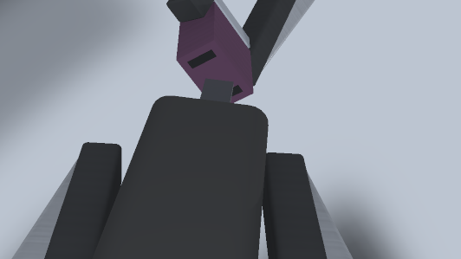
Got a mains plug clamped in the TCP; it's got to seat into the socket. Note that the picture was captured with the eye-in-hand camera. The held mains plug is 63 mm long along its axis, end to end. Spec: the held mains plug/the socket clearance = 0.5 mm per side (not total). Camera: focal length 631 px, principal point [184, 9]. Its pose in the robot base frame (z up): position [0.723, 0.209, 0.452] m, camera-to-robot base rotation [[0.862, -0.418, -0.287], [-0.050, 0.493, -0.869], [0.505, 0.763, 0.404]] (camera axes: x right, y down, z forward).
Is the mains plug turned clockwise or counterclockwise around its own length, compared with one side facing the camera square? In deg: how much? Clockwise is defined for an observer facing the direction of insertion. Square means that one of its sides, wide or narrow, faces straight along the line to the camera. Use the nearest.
6.8 deg counterclockwise

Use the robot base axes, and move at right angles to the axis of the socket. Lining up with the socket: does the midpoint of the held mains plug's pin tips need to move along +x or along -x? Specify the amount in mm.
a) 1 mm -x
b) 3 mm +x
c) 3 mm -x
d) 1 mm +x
c

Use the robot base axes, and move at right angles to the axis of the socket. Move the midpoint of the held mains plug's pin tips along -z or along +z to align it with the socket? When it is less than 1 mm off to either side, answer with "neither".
+z

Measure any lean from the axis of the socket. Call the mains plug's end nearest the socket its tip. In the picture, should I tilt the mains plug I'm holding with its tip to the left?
Yes

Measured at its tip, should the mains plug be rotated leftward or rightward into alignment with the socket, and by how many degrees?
Leftward, 6.6°

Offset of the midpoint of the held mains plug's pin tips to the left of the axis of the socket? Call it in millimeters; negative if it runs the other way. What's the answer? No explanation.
-1

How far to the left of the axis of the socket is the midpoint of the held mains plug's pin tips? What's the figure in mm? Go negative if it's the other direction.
-1

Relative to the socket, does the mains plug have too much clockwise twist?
Yes.

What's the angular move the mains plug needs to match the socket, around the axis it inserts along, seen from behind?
35.3 degrees counterclockwise

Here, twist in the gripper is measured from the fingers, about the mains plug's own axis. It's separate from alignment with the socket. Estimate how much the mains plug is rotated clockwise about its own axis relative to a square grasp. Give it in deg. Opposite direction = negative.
+0.4

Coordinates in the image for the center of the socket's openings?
[215, 76]

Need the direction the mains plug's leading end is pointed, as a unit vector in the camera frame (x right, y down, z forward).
[0.16, -0.39, 0.90]

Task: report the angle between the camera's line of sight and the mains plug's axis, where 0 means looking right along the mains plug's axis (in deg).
32.7

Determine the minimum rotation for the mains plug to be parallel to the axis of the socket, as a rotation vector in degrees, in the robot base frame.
[9, 0, -3]

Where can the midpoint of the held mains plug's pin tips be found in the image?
[217, 106]

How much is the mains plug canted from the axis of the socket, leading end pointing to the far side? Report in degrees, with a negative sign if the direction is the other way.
+6.5

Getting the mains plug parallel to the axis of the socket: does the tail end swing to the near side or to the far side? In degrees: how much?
6.5 deg to the far side

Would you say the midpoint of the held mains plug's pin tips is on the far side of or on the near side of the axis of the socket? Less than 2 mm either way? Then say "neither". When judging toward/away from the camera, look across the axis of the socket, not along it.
Near side

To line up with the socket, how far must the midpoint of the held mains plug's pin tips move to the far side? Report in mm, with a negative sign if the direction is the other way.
+5

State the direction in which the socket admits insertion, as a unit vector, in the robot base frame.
[0.00, -1.00, -0.01]

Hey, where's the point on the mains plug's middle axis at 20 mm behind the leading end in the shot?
[205, 160]

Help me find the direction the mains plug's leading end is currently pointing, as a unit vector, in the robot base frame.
[0.05, -0.99, 0.15]
